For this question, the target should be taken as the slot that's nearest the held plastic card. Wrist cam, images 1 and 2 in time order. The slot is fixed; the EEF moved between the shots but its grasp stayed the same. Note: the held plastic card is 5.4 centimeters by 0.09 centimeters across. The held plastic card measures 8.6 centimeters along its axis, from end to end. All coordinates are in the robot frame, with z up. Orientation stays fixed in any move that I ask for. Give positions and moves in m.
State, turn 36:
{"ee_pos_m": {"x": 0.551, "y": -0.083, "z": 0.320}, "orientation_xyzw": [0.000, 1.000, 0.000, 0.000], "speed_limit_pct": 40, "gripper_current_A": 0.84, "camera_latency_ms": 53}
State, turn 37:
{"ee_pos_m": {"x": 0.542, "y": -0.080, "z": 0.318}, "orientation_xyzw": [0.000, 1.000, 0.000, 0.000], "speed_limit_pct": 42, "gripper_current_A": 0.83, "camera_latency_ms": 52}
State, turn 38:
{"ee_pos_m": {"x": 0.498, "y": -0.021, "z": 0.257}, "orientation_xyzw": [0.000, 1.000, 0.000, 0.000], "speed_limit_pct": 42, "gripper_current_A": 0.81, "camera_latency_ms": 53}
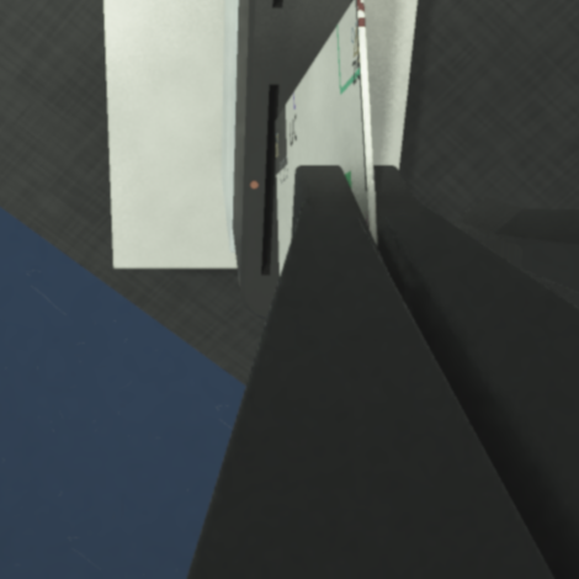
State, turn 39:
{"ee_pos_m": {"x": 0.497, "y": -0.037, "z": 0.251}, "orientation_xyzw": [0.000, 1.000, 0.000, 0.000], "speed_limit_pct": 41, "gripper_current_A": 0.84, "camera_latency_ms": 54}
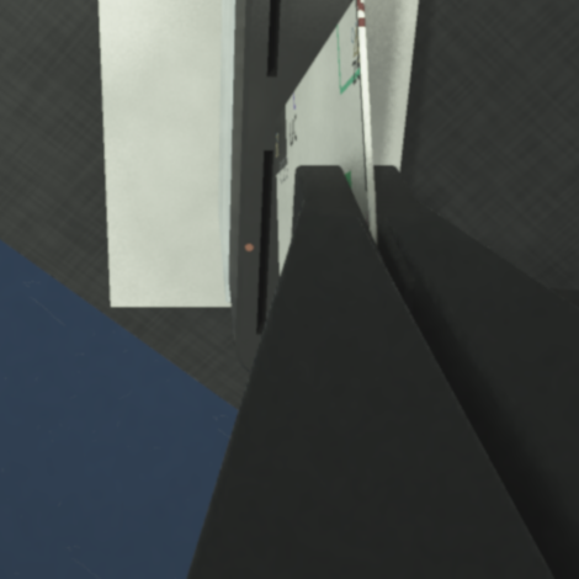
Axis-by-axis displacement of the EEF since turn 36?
{"x": -0.054, "y": 0.046, "z": -0.069}

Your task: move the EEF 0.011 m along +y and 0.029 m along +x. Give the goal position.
{"x": 0.526, "y": -0.026, "z": 0.251}

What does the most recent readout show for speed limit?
41%
